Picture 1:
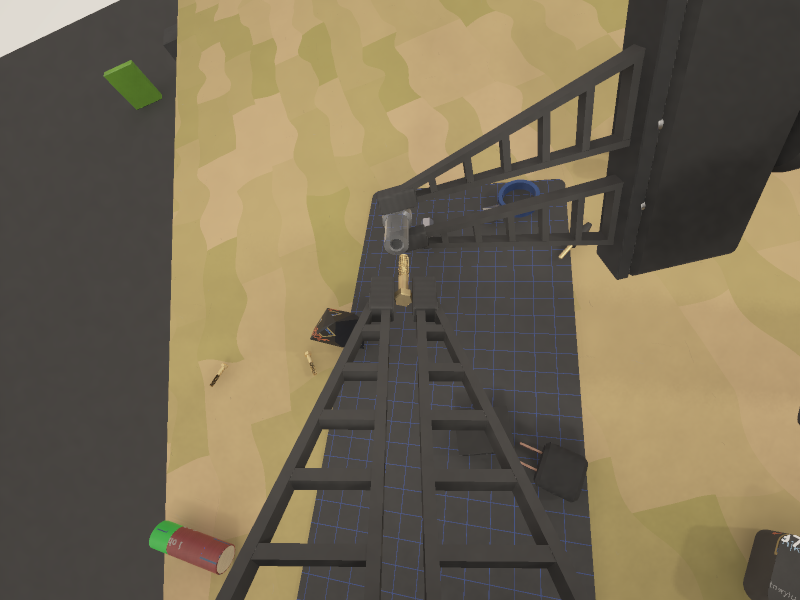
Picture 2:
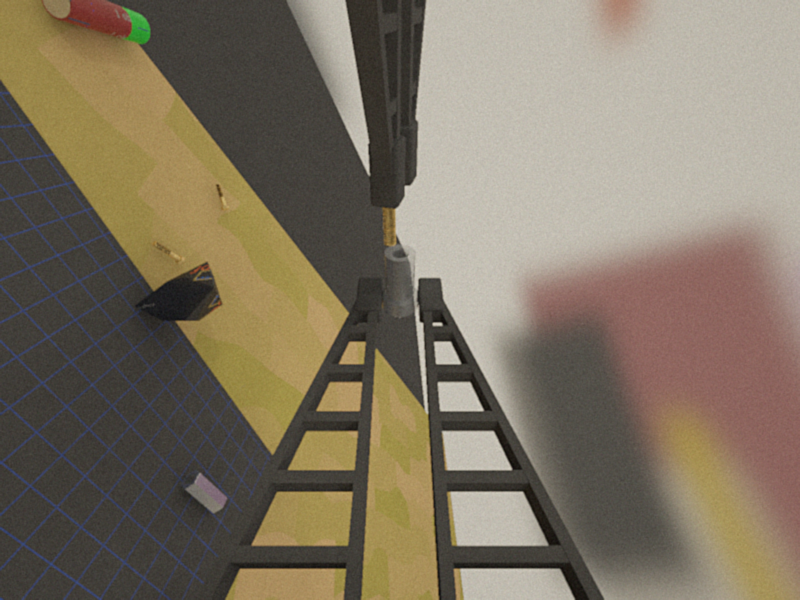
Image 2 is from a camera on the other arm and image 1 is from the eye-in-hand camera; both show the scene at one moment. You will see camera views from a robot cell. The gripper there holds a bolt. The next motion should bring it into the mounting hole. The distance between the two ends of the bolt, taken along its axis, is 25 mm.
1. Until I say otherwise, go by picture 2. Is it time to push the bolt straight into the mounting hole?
No. Move the bolt 3.2 mm right and 2.2 mm away from the camera. Then push it straight in.
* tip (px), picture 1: [403, 257]
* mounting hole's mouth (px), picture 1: [396, 245]
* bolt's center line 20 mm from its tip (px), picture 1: [403, 291]
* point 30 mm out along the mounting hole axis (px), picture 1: [394, 295]
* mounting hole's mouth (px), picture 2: [400, 252]
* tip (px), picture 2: [390, 243]
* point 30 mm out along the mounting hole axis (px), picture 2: [400, 161]
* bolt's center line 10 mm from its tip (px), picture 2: [389, 214]
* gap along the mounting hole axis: 4.9 mm
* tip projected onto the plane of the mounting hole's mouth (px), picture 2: [390, 256]
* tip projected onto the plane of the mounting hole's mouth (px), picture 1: [403, 250]
